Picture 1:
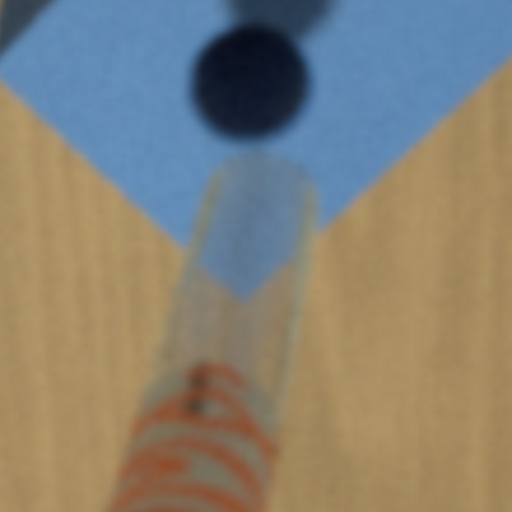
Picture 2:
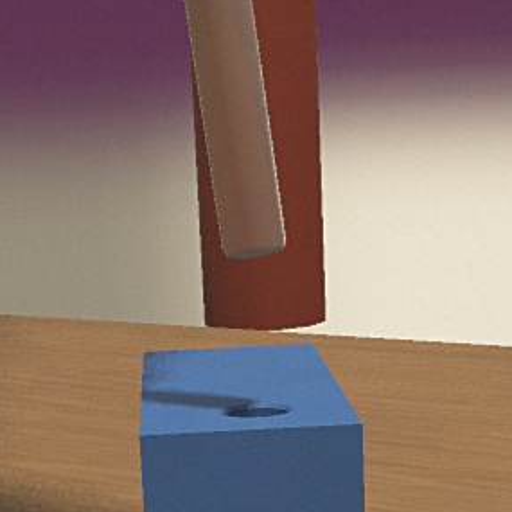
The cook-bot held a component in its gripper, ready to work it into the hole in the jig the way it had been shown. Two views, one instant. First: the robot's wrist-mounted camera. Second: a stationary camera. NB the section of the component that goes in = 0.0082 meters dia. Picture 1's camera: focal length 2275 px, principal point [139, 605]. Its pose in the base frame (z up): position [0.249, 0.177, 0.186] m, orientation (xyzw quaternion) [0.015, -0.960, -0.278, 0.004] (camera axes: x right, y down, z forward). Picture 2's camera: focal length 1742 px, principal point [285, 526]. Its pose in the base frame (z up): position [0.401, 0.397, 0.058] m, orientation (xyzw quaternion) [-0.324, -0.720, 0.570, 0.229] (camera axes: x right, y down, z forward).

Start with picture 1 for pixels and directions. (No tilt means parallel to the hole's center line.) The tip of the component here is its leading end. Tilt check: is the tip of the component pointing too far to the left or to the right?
right

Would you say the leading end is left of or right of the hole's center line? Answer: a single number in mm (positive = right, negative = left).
-0.2

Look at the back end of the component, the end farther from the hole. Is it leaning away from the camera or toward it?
Toward it

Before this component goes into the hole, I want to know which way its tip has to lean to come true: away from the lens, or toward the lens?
Toward the lens

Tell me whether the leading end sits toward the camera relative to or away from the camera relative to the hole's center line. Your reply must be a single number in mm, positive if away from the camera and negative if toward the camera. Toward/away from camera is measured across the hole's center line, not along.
1.2

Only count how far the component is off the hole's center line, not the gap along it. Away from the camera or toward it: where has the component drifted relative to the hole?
Away from it
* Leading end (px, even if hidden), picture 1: [261, 203]
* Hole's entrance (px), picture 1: [250, 84]
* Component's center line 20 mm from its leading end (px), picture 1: [233, 321]
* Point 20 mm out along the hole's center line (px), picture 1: [262, 182]
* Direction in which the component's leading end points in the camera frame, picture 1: [0.13, -0.51, 0.85]
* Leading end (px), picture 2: [255, 252]
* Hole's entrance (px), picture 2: [255, 410]
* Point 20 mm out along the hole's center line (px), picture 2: [248, 258]
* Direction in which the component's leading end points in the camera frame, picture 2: [0.14, 0.93, 0.33]
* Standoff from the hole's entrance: 20.9 mm
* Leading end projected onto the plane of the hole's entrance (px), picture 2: [262, 411]
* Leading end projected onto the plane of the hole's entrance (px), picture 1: [249, 99]
